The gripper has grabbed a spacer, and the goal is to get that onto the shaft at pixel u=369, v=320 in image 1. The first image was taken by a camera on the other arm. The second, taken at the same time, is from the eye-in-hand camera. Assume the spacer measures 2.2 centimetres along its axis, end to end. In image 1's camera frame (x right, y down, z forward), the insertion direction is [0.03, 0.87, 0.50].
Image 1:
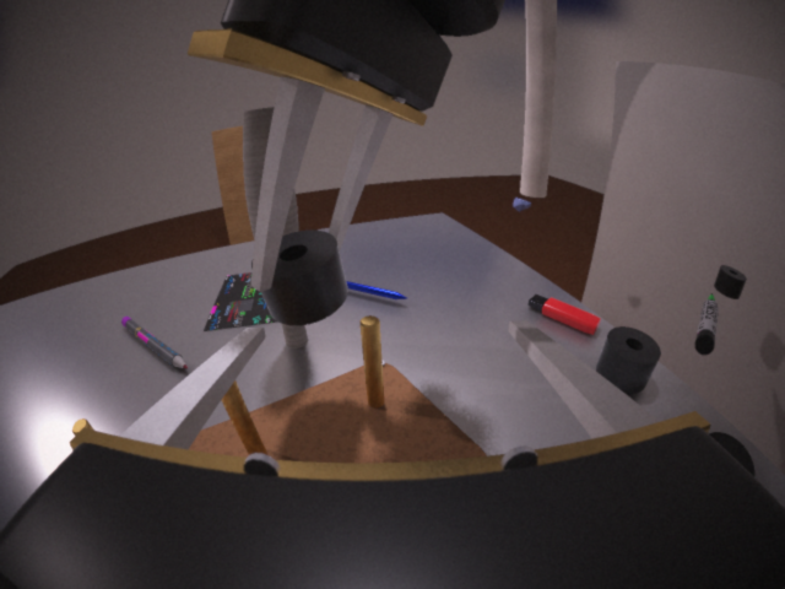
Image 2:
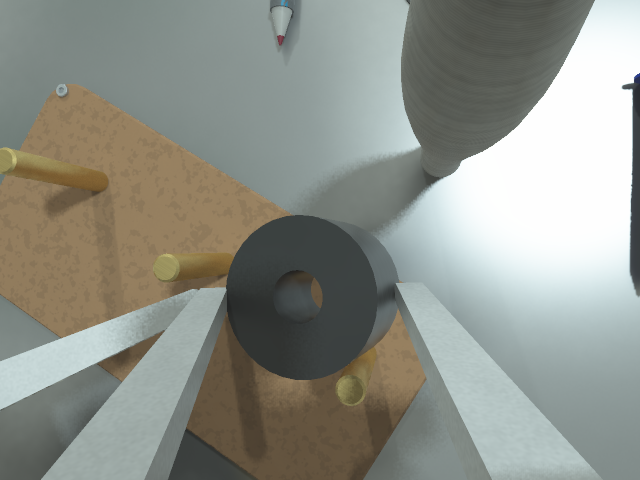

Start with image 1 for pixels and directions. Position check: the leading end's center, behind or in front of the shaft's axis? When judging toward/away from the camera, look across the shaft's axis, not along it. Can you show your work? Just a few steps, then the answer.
Image 1: leading end at (307, 297), shaft at (369, 320)
Image 2: leading end at (331, 289), shaft at (350, 391)
Let g be the gap along the axis, d the offset away from image 1's camera, and s the offset to the right in image 1
s ≈ -23.3 mm
In image 1 it looks 10.9 mm out along the axis: 0.83 g + 0.56 d + 0.06 s = 10.9
In image 2 it looks -20.1 mm out along the axis: 0.29 g - 0.81 d + 0.5 s = -20.1
Solving: g = 6.3 mm, d = 12.7 mm
Final answer: Behind

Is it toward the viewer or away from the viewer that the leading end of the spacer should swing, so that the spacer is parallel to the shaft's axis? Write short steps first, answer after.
Leading end at (307, 297)
20 mm back along its center line: (294, 256)
If it were straight, that would be at (300, 251)
The difference has a component of 2.9 px toward the viewer
At about 1.02 px/mm, that's 2.9 / 1.02 = 2.8 mm
Its tail end leans asin(2.8 / 20) = 8° that way, so its leading end points away from the viewer
Final answer: Toward

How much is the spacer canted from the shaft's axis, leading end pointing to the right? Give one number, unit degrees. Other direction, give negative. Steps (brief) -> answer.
Leading end at (307, 297)
20 mm back along its center line: (294, 256)
If it were straight, that would be at (300, 251)
The difference has a component of 6.0 px to the left
At about 2.61 px/mm, that's 6.0 / 2.61 = 2.3 mm
Its tail end leans asin(2.3 / 20) = 7° that way, so its leading end points to the right
Final answer: 7
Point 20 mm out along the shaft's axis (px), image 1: (366, 274)
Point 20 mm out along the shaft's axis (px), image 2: (339, 416)
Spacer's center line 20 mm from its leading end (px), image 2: (300, 296)
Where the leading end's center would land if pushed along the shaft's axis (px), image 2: (335, 287)
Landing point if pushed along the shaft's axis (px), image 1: (310, 310)
